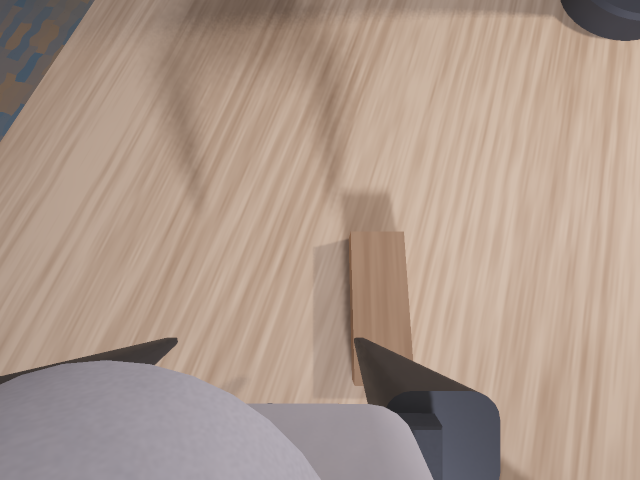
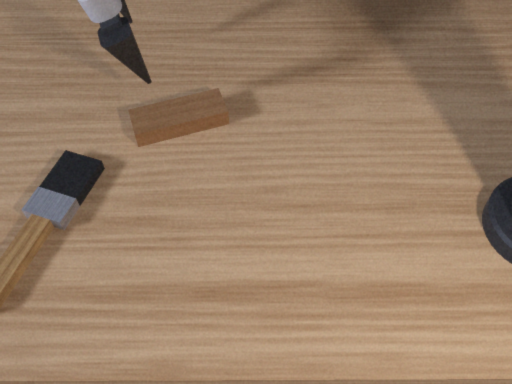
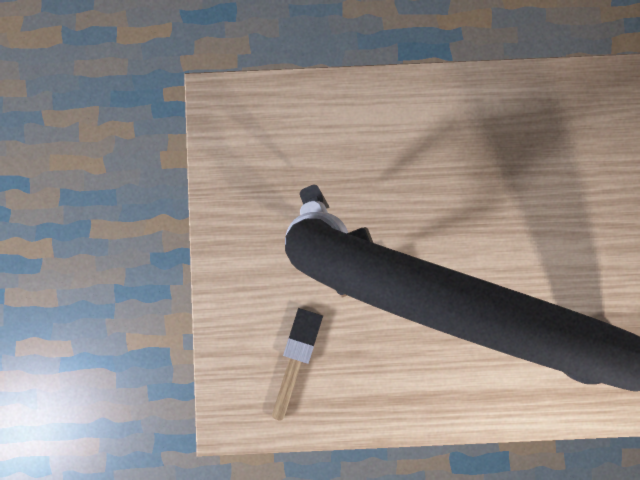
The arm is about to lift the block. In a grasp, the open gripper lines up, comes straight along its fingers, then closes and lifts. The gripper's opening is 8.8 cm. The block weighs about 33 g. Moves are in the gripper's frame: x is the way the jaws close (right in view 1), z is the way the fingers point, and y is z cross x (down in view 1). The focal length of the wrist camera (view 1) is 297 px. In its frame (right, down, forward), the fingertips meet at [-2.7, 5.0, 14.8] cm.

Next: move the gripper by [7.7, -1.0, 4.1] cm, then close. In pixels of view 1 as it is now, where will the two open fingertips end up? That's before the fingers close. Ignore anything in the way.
[330, 303] and [470, 303]

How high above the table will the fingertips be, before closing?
0.8 cm

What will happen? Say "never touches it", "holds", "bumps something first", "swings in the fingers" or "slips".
holds

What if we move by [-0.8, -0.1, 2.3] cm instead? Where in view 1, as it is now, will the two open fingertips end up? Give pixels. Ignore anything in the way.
[184, 325] and [336, 325]

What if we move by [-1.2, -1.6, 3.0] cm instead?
[181, 296] and [328, 296]

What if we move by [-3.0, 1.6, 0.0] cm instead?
[118, 373] and [293, 373]
